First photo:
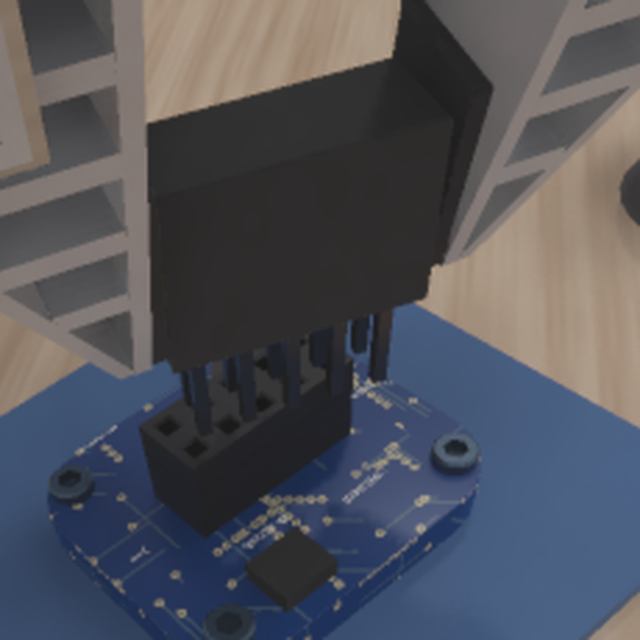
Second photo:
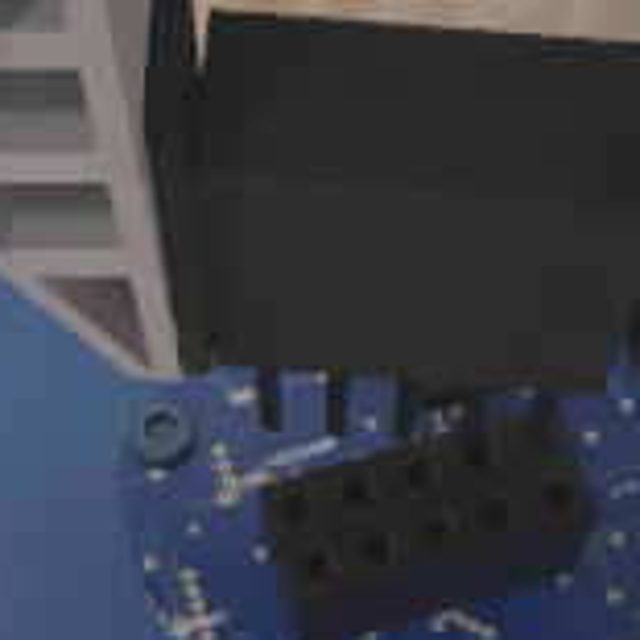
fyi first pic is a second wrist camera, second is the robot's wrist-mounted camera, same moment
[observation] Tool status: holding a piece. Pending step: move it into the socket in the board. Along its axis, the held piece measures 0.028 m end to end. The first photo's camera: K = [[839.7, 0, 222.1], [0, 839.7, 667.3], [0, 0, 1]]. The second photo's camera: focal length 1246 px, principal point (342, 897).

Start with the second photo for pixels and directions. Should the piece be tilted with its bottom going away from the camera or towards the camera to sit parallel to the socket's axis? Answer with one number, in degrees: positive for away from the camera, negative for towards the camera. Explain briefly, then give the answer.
If it were straight, the piece would be seen about 31° from end-on
It's seen about 33° from end-on
Its rear end leans 33 - 31 = 2° away from the camera, so its bottom points towards the camera
Final answer: +2
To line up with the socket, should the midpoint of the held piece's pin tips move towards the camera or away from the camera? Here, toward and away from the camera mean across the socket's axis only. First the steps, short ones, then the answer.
The second photo: bottom at (404, 402), socket at (428, 499)
The first photo: bottom at (283, 388), socket at (247, 391)
Let g be the gap along the axis, d the offset away from the second photo's camera, and s the offset to the right in the second photo
s ≈ -2.9 mm
In the second photo it looks 6.7 mm out along the axis: 0.45 g + 0.89 d + 0.03 s = 6.7
In the first photo it looks -0.1 mm out along the axis: 0.76 g - 0.63 d - 0.14 s = -0.1
Solving: g = 4.0 mm, d = 5.6 mm
Final answer: Towards
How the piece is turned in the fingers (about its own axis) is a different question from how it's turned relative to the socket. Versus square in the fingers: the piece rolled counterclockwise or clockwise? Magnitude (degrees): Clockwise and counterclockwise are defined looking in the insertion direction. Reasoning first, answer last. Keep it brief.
Across its bottom, its midline runs from (264, 391) to (545, 413)
Square in the fingers, that would run from (264, 401) to (545, 403)
So it's rolled about 5° clockwise
Final answer: Clockwise, 5°
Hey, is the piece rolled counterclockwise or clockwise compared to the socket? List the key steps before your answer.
Across its bottom, its midline runs from (264, 391) to (545, 413)
Matched to the socket, that would run from (270, 440) to (537, 365)
So it's rolled about 22° clockwise
Final answer: Clockwise
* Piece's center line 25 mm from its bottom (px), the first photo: (278, 162)
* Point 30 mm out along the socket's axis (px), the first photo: (222, 122)
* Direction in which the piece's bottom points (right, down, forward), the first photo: [0.08, 0.49, 0.87]
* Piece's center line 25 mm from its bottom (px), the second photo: (430, 152)
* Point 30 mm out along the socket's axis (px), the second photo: (472, 249)
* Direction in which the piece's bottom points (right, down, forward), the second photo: [-0.01, 0.19, 0.98]
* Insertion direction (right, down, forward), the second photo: [-0.02, 0.15, 0.99]
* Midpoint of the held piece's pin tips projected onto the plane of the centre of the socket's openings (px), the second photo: (401, 429)
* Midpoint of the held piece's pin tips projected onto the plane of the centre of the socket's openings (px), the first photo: (284, 416)
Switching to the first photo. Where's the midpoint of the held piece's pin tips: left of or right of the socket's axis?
Right
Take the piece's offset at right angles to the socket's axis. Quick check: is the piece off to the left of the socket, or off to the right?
It's off to the right.
